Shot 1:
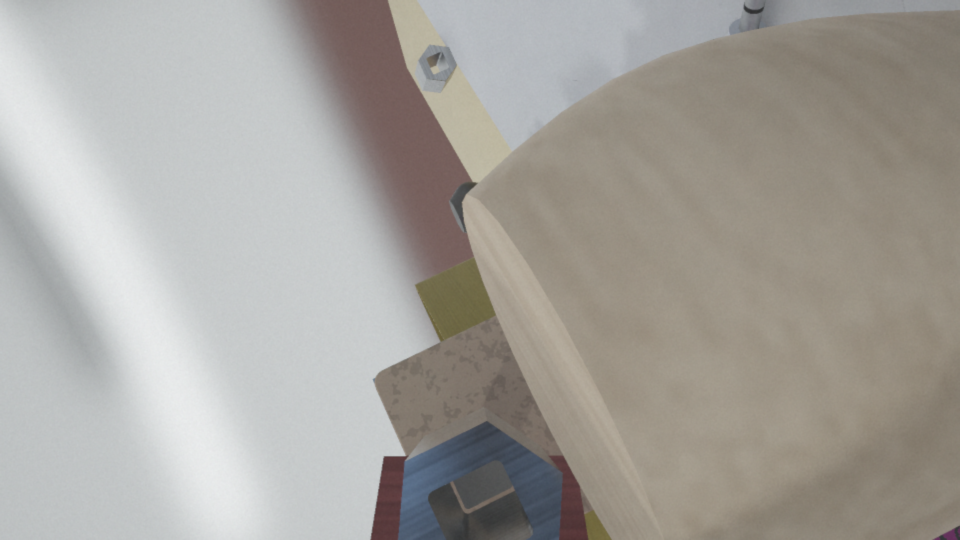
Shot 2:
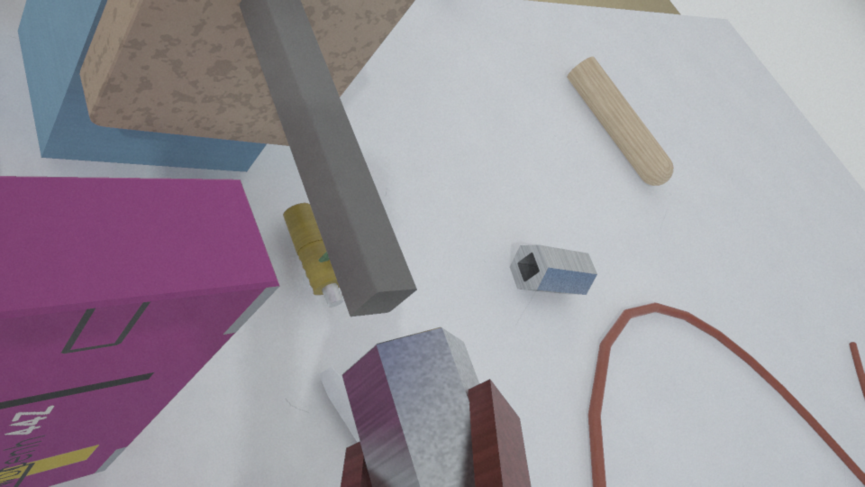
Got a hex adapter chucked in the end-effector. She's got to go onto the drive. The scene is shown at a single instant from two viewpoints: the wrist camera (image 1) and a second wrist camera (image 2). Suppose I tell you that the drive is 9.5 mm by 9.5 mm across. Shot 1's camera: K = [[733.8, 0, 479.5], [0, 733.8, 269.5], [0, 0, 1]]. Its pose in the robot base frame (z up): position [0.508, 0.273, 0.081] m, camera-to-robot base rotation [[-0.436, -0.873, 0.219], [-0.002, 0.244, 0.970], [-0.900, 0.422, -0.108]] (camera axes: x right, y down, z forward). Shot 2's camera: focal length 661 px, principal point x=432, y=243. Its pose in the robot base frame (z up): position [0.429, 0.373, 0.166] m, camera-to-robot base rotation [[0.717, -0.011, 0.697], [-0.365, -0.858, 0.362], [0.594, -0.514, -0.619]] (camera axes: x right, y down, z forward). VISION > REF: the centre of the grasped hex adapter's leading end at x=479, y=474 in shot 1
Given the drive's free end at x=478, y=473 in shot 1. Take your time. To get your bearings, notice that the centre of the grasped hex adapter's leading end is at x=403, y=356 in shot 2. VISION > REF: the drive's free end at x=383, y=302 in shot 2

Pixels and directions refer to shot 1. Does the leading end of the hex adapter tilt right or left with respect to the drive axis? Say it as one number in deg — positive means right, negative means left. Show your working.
Leading end at x=479, y=474
30 mm back along its center line: x=480, y=507
If it were straight, that would be at x=479, y=480
The difference has a component of 0.9 px right
At about 7.95 px/mm, that's 0.9 / 7.95 = 0.1 mm
Its rear end leans asin(0.1 / 30) = 0° that way
Answer: 0

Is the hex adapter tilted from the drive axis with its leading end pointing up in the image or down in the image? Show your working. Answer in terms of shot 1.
Leading end at x=479, y=474
30 mm back along its center line: x=480, y=507
If it were straight, that would be at x=479, y=480
The difference has a component of 27.7 px down in the image
At about 8.31 px/mm, that's 27.7 / 8.31 = 3.3 mm
Its rear end leans asin(3.3 / 30) = 6° that way, so its leading end points up in the image
Answer: Up

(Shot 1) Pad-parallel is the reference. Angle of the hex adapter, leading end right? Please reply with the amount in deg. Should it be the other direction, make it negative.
0

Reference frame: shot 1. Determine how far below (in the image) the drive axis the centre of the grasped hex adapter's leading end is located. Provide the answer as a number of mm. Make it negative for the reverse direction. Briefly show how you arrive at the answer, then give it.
Leading end at x=479, y=474, drive at x=478, y=473
Gap along the axis ≈ 10.3 mm
Pushed straight on, it lands at x=479, y=472
Its miss has a component of 0.8 px up in the image
Scale that way ≈ 5.78 px/mm
Offset = 0.8 / 5.78 = 0.1 mm
Answer: -0.1
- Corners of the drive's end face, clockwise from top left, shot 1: x=443, y=460, x=490, y=437, x=514, y=486, x=466, y=510
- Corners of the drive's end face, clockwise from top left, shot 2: x=348, y=317, x=377, y=292, x=418, y=288, x=389, y=312
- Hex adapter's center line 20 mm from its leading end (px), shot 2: x=441, y=471
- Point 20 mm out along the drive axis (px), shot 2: x=424, y=409
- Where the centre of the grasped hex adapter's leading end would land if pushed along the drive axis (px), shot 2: x=383, y=303
